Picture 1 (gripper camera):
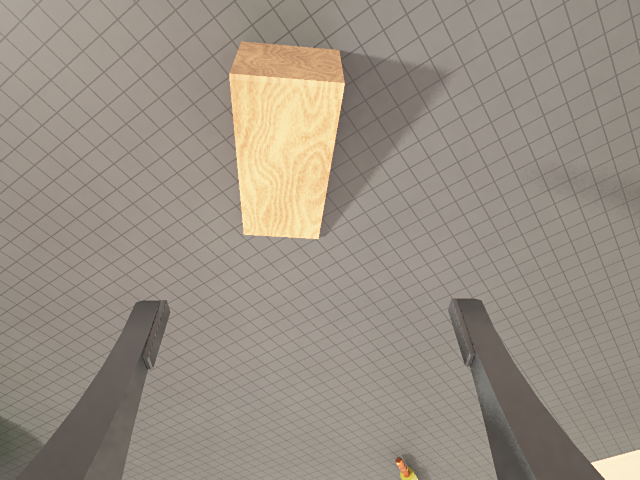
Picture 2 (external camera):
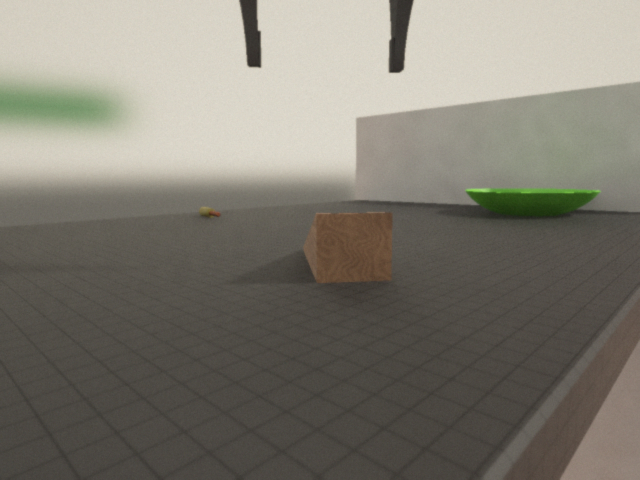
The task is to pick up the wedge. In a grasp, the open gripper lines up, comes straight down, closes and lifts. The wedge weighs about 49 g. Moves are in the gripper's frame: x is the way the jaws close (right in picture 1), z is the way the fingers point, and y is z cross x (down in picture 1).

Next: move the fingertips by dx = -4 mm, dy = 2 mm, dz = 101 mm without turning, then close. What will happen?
It's held firmly, and lifts cleanly.

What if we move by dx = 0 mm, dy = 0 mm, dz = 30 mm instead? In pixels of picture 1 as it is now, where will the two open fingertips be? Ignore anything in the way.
[191, 234] and [427, 233]

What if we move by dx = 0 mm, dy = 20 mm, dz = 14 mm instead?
[190, 315] and [425, 314]

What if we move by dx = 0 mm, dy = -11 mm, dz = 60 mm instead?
[202, 155] and [415, 155]

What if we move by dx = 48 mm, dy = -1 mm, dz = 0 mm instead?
[353, 301] and [630, 299]
